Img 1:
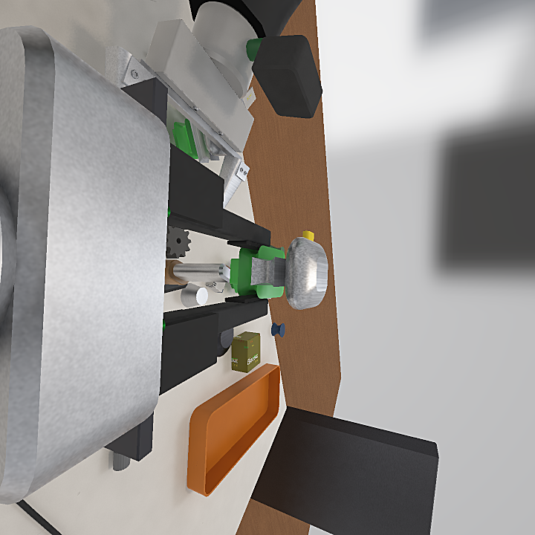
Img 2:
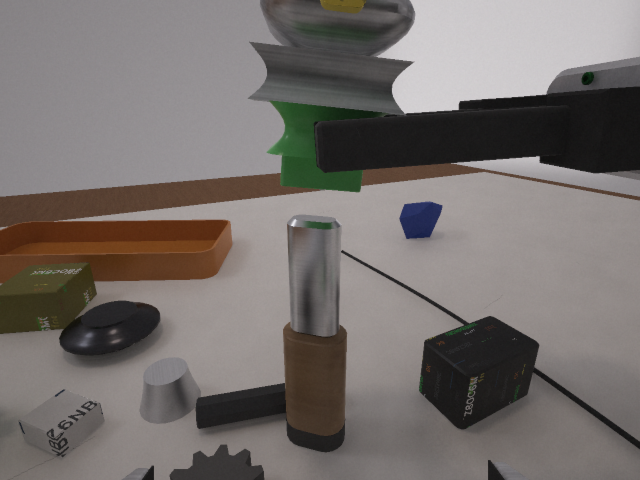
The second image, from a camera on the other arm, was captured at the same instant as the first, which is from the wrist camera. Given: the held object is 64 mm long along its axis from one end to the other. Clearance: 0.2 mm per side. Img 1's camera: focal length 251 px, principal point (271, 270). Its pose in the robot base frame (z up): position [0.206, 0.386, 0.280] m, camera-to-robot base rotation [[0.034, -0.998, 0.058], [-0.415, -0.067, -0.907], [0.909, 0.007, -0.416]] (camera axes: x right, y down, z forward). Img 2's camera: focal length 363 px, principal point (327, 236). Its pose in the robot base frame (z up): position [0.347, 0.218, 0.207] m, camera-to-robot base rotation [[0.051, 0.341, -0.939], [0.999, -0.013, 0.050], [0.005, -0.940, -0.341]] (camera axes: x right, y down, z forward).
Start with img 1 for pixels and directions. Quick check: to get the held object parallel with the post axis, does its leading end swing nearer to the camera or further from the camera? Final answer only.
Nearer
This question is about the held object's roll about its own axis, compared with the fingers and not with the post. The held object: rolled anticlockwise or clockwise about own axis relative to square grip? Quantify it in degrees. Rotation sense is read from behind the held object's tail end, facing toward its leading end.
Clockwise, 1 deg
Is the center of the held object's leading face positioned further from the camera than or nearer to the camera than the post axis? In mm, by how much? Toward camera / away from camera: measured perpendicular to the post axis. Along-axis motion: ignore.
Nearer, 2.1 mm
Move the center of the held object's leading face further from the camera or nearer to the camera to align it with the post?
Further
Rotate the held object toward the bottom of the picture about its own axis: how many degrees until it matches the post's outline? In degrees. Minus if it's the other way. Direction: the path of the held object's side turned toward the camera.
-20
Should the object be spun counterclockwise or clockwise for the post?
Clockwise
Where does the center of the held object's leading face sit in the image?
(241, 272)
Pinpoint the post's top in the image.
(228, 273)
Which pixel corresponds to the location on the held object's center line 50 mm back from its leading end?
(302, 273)
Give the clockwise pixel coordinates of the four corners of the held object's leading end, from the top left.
(230, 258), (252, 261), (251, 284), (229, 283)
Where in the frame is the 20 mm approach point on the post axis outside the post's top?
(250, 273)
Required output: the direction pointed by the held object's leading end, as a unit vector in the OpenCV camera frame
[-0.87, -0.02, 0.50]
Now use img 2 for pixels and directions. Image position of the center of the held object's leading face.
(319, 184)
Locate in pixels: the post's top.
(313, 218)
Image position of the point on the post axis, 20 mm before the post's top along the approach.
(313, 165)
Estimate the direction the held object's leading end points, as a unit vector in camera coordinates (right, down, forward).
[-0.10, 0.94, 0.32]
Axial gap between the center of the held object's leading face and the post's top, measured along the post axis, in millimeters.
13.3 mm
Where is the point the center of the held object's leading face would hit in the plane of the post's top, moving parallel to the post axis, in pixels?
(319, 219)
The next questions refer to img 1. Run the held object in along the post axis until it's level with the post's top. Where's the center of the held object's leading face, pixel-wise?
(227, 271)
